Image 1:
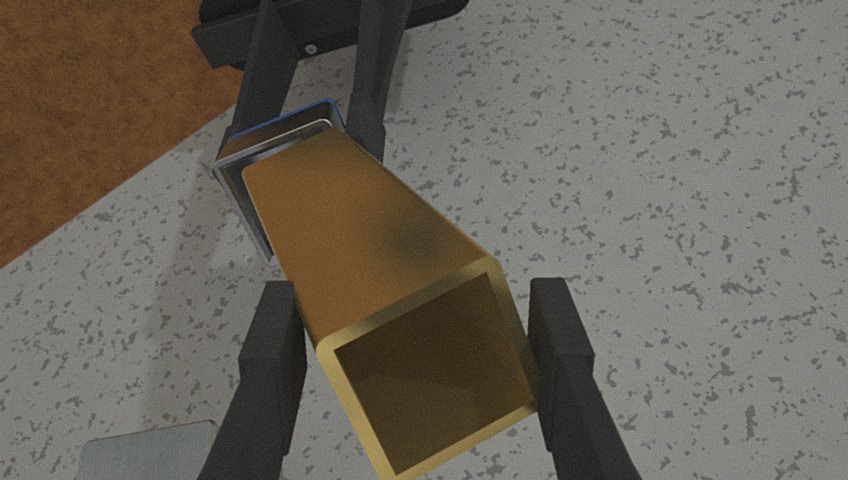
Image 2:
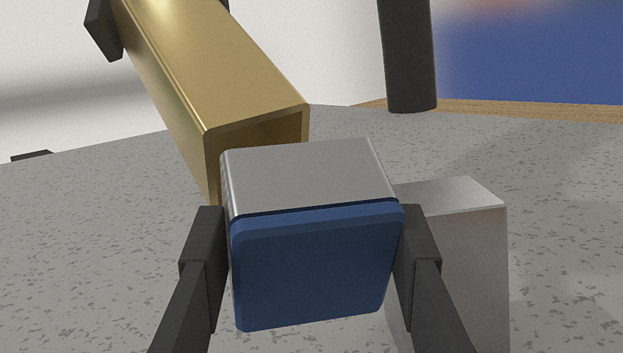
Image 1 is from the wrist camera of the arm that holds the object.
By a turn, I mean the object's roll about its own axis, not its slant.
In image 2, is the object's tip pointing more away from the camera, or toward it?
toward
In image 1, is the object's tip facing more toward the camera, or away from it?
away
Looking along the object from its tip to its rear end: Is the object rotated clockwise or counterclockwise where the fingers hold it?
clockwise
